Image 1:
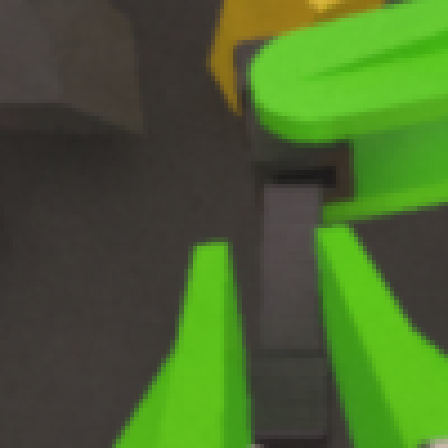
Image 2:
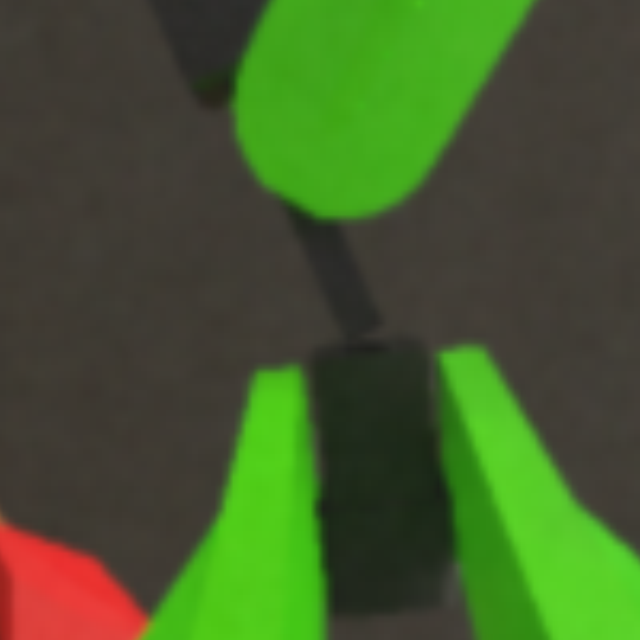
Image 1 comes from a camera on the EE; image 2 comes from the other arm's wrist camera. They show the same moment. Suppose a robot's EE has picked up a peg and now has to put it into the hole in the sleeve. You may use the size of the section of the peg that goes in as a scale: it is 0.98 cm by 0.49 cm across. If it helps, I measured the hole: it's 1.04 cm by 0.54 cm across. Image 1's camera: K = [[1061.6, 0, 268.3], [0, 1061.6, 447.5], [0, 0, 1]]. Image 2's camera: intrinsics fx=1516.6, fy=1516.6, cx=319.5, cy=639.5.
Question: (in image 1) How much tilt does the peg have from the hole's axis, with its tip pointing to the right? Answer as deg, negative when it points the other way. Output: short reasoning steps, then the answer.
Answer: Tip at (293, 191)
30 mm back along its center line: (289, 355)
If it were straight, that would be at (310, 328)
The difference has a component of 25.6 px to the left
At about 5.99 px/mm, that's 25.6 / 5.99 = 4.3 mm
Its back end leans asin(4.3 / 30) = 8° that way, so its tip points to the right
=> +8
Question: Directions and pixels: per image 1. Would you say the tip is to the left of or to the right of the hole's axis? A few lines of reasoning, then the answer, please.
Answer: Tip at (293, 191), hole at (305, 182)
Gap along the axis ≈ 1.6 mm
Pushed straight in, it lands at (293, 184)
Its miss has a component of 12.3 px to the left
Scale that way ≈ 5.65 px/mm
Offset = 12.3 / 5.65 = 2.2 mm
=> left
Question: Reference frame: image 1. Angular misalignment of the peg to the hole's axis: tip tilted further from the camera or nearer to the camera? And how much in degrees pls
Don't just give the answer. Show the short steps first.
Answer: If it were straight, the peg would be seen about 47° from end-on
It's seen about 65° from end-on
Its back end leans 65 - 47 = 18° further from the camera, so its tip points nearer to the camera
=> 18° nearer
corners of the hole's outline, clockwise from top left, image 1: (274, 175), (333, 167), (334, 189), (277, 196)
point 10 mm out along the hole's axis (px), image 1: (310, 225)
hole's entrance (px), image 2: (367, 346)
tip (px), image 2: (363, 331)
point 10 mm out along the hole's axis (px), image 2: (358, 258)
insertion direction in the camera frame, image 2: [0.11, 0.95, 0.28]
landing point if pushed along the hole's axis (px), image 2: (365, 345)
